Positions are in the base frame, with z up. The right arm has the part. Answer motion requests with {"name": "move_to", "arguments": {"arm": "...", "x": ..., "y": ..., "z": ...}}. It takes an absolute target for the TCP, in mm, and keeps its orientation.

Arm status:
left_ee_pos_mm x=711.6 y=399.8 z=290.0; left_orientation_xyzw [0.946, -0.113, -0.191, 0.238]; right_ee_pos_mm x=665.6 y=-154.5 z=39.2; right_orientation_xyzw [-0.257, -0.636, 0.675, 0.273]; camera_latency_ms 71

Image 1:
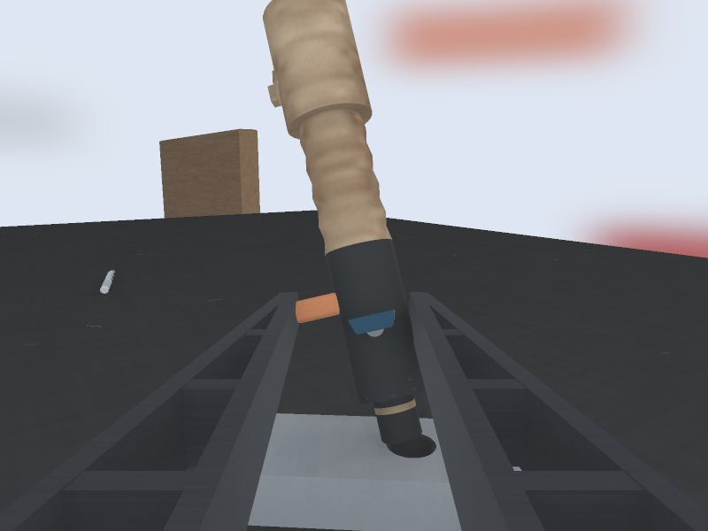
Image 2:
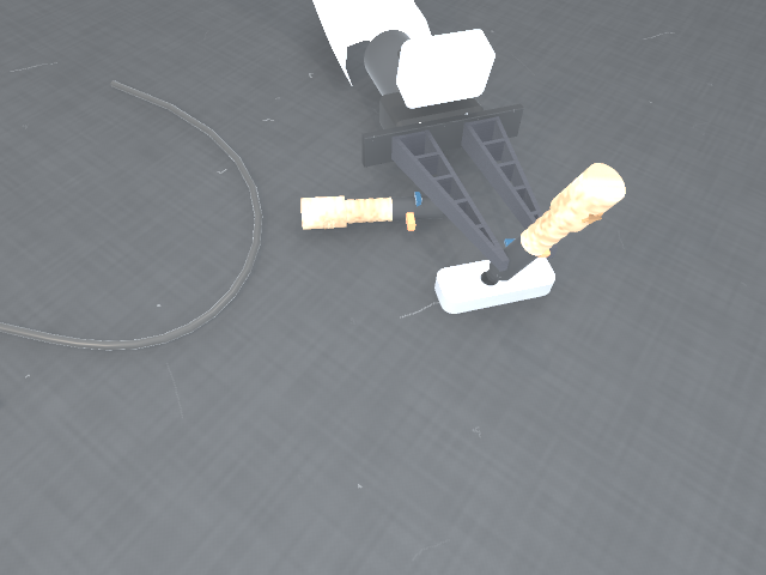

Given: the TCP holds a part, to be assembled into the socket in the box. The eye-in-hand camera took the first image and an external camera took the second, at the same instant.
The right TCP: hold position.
{"name": "move_to", "arguments": {"arm": "right", "x": 665.6, "y": -154.5, "z": 39.2}}
